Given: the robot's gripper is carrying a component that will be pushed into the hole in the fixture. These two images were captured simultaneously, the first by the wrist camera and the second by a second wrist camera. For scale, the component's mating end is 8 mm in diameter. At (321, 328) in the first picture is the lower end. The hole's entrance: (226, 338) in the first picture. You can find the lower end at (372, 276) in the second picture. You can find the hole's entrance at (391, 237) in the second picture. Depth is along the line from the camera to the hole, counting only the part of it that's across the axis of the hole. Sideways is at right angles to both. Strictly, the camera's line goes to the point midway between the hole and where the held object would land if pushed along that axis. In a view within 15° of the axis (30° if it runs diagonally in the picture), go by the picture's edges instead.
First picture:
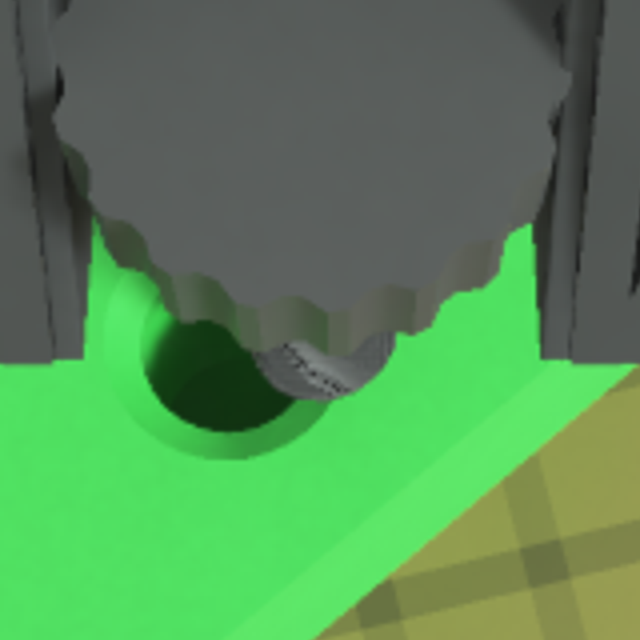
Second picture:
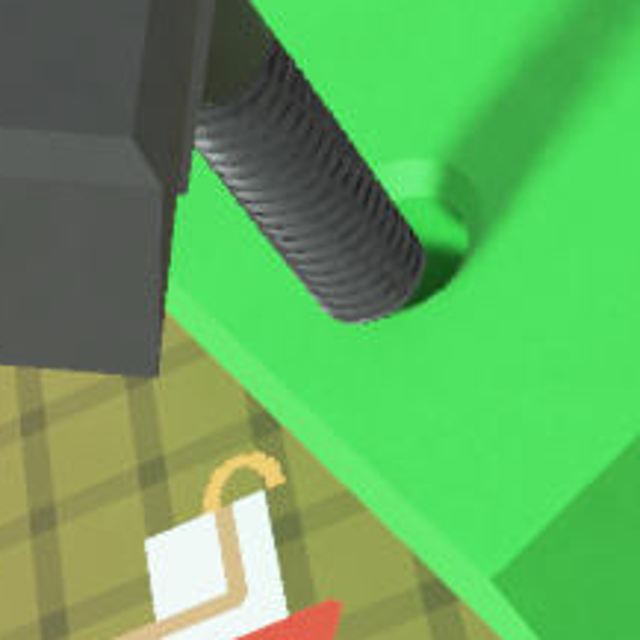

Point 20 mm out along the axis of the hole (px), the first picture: (211, 245)
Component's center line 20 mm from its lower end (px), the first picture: (317, 232)
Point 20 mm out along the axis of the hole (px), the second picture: (257, 51)
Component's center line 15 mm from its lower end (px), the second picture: (268, 136)
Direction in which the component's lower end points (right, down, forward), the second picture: [0.49, 0.61, 0.63]
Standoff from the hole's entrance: 2.7 mm
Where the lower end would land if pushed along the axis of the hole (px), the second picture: (389, 298)
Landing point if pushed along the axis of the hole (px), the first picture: (321, 339)

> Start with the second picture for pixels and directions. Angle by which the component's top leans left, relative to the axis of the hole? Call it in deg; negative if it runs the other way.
0

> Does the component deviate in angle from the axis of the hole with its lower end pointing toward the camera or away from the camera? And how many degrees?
0°

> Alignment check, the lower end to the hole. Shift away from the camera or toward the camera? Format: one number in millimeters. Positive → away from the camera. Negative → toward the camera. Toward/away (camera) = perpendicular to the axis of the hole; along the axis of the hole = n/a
4.3

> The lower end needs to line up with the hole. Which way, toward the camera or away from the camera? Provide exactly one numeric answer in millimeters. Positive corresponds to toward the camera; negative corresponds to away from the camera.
-4.3

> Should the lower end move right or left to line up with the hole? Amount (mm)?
Right, 2.5 mm
